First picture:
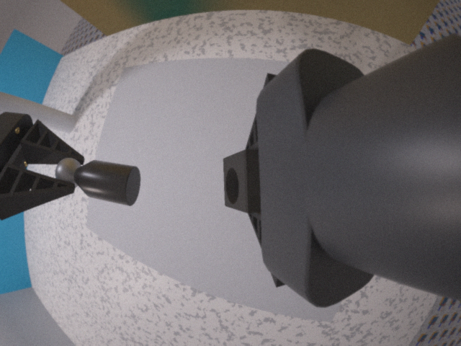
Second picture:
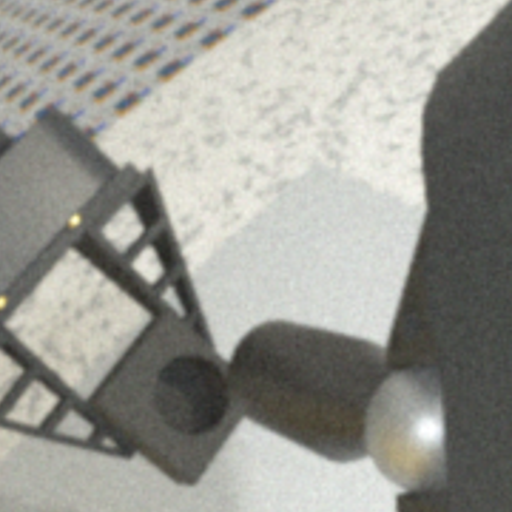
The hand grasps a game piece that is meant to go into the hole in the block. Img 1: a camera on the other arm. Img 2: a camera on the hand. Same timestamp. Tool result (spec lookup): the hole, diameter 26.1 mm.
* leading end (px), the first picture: (133, 186)
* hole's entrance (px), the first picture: (231, 185)
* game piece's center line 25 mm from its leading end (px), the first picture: (101, 180)
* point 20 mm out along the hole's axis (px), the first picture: (204, 187)
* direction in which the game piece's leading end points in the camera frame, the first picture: [0.98, 0.14, 0.11]
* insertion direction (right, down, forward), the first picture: [0.94, -0.02, 0.35]
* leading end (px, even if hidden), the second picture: (275, 372)
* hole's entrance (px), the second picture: (192, 394)
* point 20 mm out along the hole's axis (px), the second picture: (214, 389)
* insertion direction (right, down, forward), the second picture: [-0.50, 0.09, 0.86]
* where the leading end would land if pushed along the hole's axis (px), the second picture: (184, 395)
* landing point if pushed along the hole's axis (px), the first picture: (232, 183)
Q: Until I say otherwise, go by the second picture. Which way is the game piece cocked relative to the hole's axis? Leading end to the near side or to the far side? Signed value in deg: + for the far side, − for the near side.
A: 0
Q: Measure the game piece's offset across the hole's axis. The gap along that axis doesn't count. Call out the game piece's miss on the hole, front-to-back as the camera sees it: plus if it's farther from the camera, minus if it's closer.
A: -3 mm
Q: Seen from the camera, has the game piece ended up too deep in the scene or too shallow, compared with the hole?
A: Too shallow
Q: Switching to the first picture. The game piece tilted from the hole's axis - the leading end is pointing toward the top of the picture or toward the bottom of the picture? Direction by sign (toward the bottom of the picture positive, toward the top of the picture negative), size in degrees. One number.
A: 10
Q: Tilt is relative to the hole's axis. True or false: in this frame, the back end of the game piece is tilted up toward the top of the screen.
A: True
